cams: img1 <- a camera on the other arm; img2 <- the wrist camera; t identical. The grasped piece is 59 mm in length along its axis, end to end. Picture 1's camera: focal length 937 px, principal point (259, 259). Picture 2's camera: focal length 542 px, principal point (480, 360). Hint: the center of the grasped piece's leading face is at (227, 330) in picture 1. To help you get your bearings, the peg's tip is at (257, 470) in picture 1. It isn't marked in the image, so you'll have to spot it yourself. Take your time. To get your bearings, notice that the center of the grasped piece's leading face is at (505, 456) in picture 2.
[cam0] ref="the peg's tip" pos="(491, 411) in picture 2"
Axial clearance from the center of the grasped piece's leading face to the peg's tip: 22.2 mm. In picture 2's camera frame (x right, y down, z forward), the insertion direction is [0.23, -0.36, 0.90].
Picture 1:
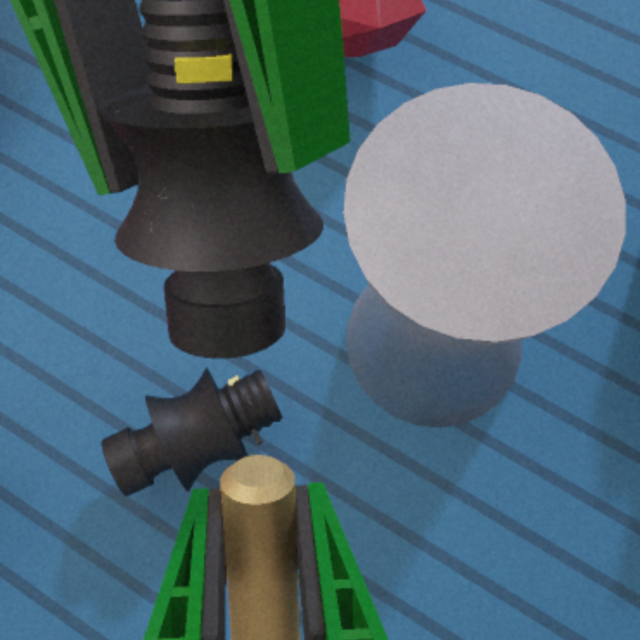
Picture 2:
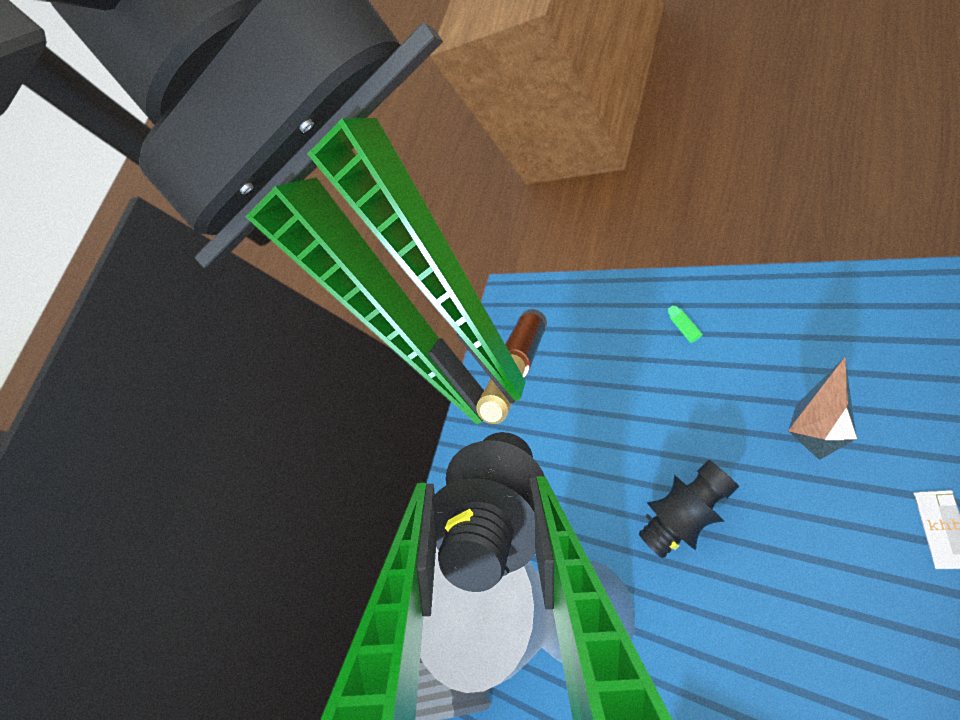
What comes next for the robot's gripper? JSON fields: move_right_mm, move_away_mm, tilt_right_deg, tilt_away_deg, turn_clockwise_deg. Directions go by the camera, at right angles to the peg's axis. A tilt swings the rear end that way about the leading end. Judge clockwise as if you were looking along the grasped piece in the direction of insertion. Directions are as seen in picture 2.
{"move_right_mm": -11.8, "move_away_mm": -2.8, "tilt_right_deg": -1, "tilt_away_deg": 1, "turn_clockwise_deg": 0}
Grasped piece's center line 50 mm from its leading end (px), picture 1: (205, 48)
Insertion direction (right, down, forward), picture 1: [0.04, 0.91, 0.40]
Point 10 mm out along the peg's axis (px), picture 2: (485, 423)
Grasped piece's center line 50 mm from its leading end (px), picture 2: (476, 545)
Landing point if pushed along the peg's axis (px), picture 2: (515, 428)
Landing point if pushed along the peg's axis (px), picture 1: (233, 435)
